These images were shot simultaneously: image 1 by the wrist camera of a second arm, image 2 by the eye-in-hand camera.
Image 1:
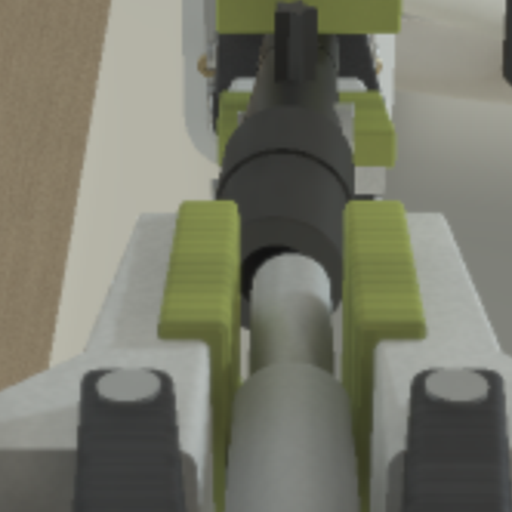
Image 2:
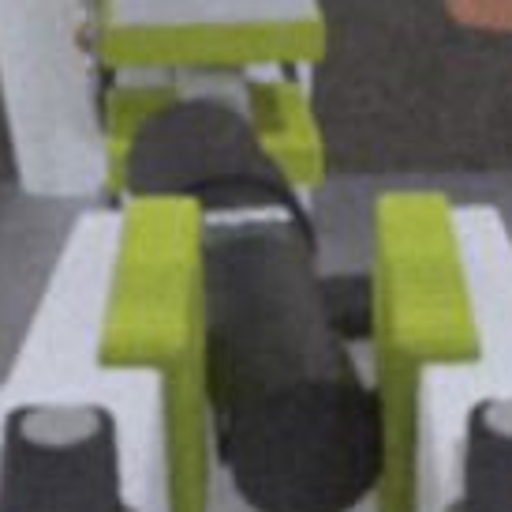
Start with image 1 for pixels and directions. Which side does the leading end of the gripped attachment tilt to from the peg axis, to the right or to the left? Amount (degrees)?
3 degrees left

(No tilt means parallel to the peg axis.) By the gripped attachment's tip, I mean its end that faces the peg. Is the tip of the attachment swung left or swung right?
It's swung left.

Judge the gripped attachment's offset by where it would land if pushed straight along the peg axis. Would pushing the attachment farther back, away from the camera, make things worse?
Yes

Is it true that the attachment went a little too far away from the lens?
Yes

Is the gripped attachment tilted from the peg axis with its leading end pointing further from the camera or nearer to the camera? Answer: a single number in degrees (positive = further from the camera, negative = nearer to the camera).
4

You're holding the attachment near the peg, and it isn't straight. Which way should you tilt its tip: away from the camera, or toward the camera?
toward

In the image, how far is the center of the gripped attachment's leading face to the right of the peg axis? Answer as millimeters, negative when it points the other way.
-1.6

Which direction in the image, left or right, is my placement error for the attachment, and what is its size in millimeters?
Left, 1.6 mm
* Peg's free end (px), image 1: (291, 289)
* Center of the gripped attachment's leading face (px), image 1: (276, 279)
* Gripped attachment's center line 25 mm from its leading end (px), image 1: (286, 179)
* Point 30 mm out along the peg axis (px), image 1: (290, 180)
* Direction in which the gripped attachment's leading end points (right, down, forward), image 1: [-0.05, 0.54, -0.84]
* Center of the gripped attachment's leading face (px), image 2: (194, 166)
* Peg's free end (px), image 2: (218, 125)
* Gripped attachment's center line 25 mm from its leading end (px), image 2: (225, 243)
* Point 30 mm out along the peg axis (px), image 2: (236, 224)
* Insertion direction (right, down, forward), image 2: [-0.10, -0.43, 0.90]
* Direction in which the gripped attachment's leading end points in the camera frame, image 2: [-0.18, -0.39, 0.91]
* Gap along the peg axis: 8.8 mm
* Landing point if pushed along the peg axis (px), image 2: (190, 139)
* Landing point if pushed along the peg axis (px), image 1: (276, 316)

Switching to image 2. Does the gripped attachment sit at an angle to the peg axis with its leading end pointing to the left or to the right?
Left

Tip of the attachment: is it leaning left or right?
Left.

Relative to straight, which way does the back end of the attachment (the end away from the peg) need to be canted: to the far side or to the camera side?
Far side

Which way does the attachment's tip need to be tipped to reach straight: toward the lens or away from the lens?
Toward the lens, by 2°.
